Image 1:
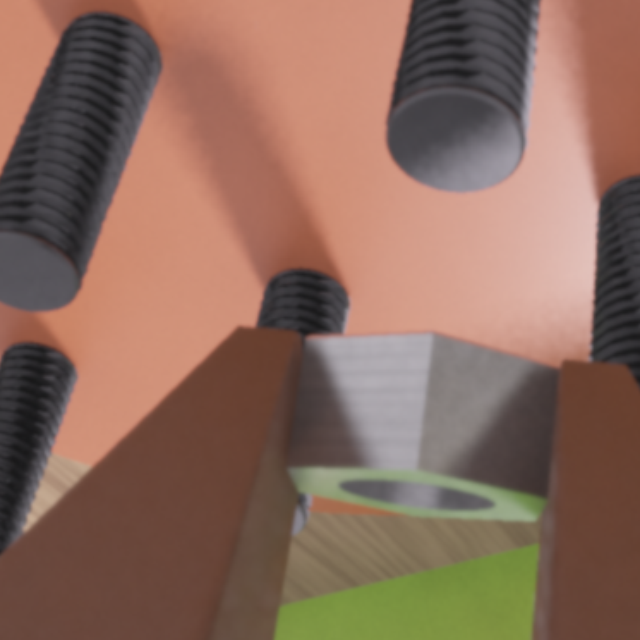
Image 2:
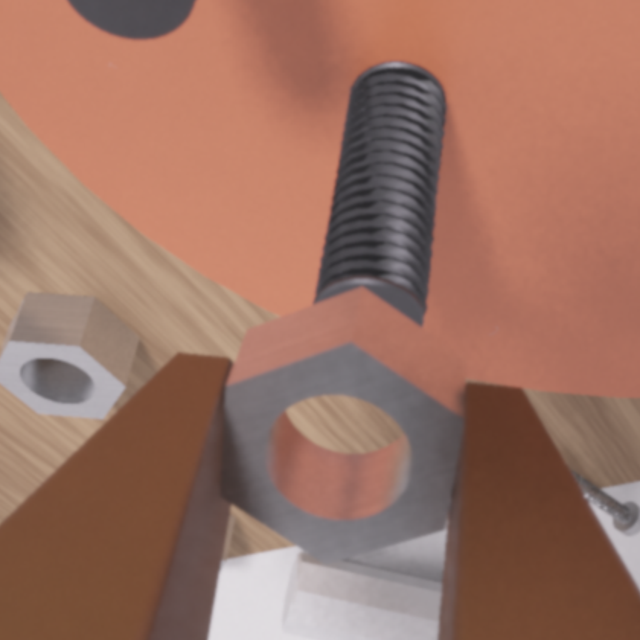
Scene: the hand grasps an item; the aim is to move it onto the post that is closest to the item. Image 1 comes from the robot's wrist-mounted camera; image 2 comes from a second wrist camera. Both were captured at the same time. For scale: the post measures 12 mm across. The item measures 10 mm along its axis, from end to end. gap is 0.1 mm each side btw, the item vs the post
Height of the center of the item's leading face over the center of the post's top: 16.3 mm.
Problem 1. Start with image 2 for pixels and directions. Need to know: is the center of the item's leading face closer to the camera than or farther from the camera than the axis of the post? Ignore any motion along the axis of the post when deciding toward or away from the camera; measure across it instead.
closer
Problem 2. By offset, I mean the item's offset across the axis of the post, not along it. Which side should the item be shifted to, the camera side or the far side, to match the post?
The far side, 9 mm.
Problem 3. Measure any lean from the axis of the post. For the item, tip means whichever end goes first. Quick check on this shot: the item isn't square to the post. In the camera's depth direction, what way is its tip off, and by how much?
Away from the camera, 24°
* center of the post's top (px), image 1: [454, 145]
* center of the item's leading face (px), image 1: [431, 367]
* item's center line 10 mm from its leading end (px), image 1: [416, 493]
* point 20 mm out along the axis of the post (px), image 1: [425, 333]
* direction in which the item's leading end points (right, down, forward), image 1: [0.13, -0.95, 0.27]
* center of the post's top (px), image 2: [368, 318]
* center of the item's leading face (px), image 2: [349, 396]
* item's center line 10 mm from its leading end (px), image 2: [337, 457]
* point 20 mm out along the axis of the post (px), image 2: [345, 483]
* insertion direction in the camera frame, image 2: [0.15, -0.79, 0.60]
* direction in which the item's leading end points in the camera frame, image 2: [0.15, -0.48, 0.87]
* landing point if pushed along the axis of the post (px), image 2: [368, 261]
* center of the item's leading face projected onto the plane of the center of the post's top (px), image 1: [453, 220]
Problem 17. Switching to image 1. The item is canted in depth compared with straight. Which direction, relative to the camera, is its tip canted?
Toward the camera
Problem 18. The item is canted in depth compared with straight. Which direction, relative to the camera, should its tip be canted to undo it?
Away from the camera
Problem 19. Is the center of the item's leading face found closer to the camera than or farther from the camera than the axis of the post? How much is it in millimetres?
farther, 9 mm
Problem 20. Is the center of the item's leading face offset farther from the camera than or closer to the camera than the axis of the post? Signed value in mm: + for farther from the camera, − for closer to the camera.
+9
